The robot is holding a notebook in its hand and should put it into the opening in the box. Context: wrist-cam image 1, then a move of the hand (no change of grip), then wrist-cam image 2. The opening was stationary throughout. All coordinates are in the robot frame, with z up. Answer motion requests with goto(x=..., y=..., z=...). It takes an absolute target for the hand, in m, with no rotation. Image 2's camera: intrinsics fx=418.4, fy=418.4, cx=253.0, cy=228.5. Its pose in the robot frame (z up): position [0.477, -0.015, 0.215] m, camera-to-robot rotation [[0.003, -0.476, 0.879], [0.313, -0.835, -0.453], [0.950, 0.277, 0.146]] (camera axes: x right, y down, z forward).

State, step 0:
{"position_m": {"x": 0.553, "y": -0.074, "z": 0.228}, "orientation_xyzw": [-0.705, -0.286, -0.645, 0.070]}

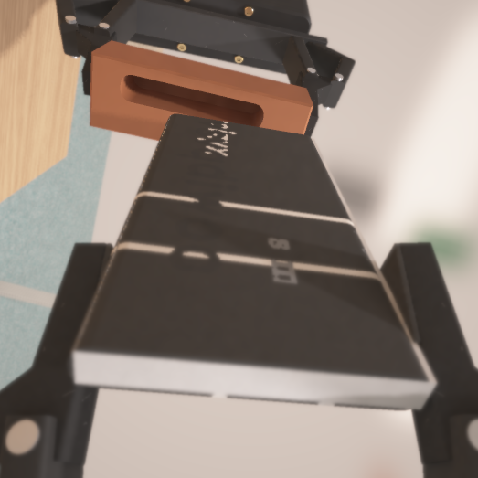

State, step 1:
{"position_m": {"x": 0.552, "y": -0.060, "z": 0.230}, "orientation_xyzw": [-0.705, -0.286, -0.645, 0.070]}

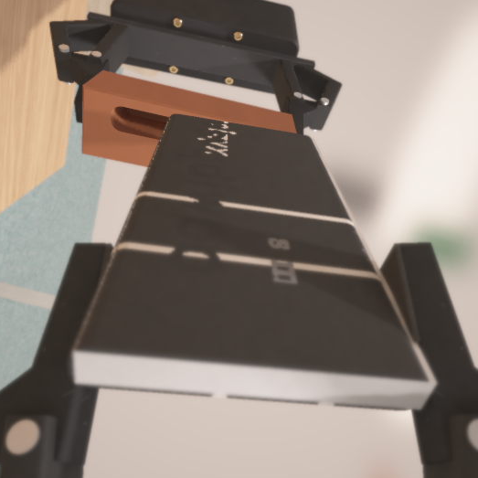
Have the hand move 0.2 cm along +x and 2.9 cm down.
goto(x=0.554, y=-0.060, z=0.201)
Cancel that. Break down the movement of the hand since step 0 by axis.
{"x": -0.001, "y": 0.014, "z": 0.002}
